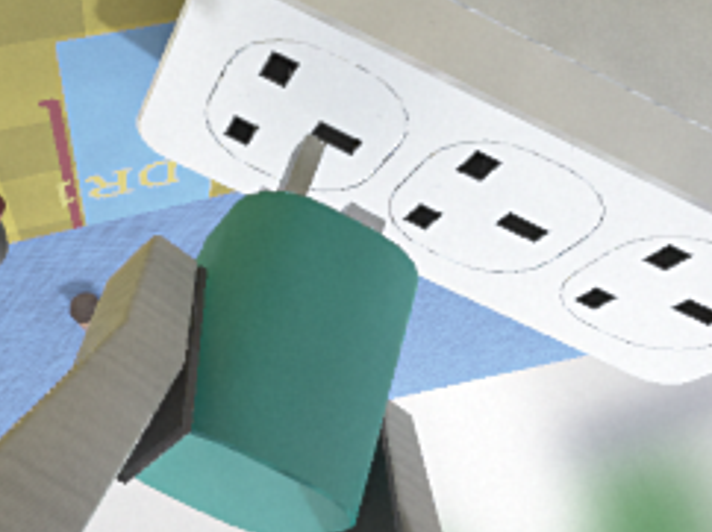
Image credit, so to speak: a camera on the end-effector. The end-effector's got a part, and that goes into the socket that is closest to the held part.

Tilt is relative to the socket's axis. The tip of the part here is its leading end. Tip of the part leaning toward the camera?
Yes
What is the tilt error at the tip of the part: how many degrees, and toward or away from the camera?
2° toward the camera
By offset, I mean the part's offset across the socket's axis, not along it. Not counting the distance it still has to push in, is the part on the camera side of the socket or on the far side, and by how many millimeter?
On the far side, 3.0 mm.
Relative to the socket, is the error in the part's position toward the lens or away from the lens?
Away from the lens
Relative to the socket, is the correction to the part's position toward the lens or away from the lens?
Toward the lens
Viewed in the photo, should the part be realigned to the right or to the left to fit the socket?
Left
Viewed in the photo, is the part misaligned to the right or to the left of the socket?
Right
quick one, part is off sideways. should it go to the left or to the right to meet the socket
to the left
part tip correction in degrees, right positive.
-3
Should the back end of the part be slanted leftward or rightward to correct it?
It should be slanted rightward.
